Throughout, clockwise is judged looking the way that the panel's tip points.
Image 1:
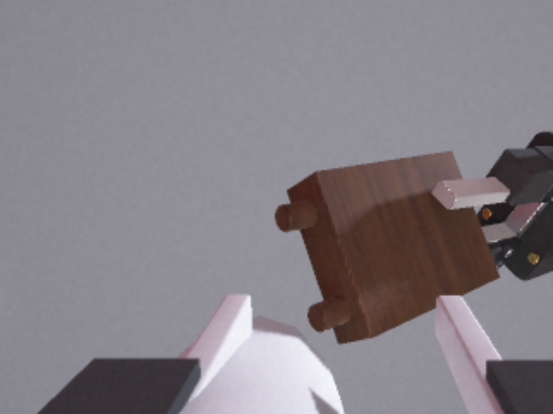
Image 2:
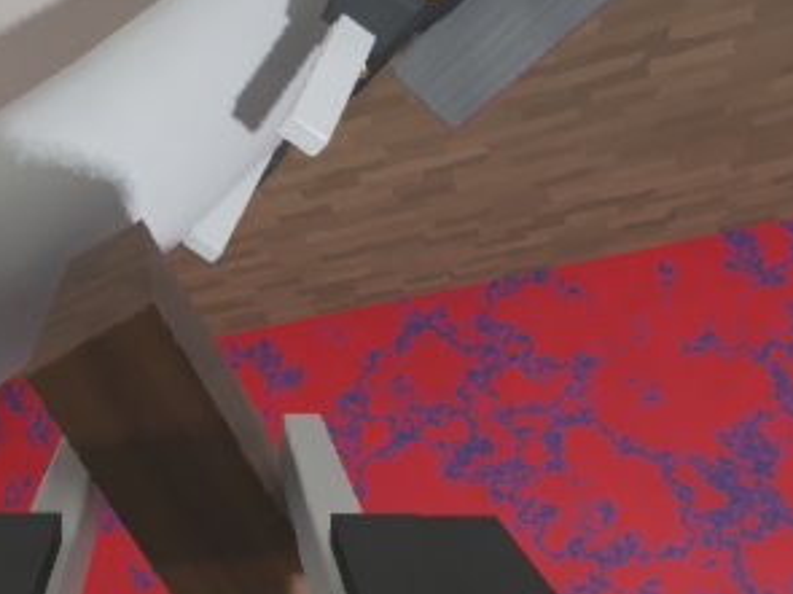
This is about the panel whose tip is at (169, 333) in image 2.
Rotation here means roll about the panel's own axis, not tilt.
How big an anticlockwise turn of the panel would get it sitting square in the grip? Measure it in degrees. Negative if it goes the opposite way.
-30
